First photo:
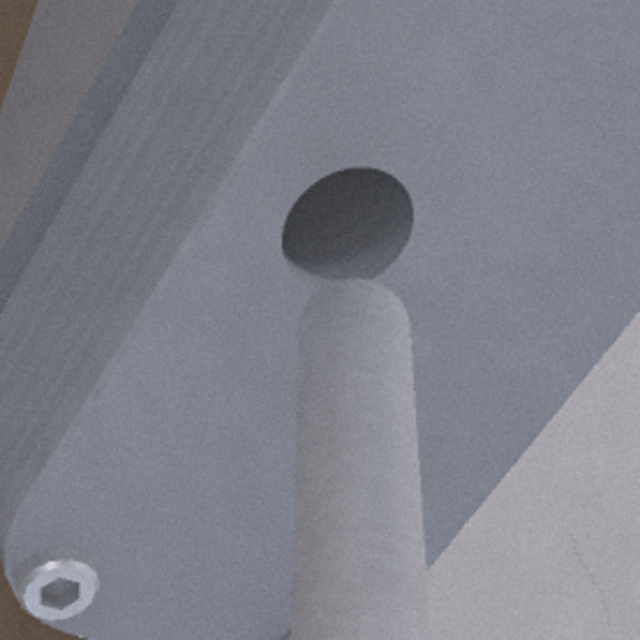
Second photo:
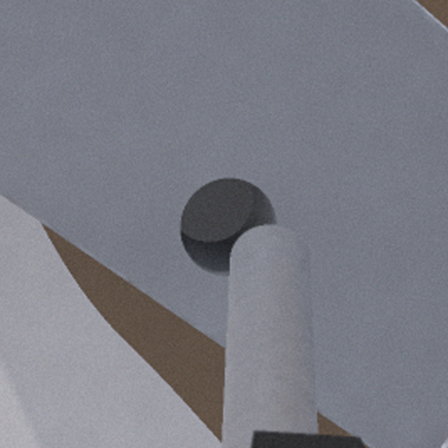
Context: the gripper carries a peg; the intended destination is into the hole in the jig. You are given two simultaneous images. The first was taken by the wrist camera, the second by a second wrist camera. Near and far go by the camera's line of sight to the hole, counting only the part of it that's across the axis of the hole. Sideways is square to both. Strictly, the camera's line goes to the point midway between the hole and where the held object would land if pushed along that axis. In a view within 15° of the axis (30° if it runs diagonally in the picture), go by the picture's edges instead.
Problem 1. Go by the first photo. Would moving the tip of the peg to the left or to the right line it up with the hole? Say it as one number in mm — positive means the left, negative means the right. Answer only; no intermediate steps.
-3

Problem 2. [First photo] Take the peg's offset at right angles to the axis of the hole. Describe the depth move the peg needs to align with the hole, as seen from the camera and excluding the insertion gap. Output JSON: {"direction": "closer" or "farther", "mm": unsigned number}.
{"direction": "closer", "mm": 2}

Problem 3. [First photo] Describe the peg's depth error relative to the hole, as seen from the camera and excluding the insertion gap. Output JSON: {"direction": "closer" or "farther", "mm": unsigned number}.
{"direction": "farther", "mm": 2}

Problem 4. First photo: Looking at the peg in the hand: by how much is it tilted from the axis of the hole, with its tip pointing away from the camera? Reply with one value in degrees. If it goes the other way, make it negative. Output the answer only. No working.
14.6
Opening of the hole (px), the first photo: [348, 230]
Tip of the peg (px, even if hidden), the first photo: [354, 323]
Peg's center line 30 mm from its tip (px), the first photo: [359, 607]
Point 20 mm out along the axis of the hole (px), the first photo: [451, 418]
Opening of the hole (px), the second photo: [228, 228]
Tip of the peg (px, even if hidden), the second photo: [270, 256]
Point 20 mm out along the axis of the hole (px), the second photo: [260, 278]
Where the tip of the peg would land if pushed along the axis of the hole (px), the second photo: [260, 243]
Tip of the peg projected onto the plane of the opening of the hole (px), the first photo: [327, 273]
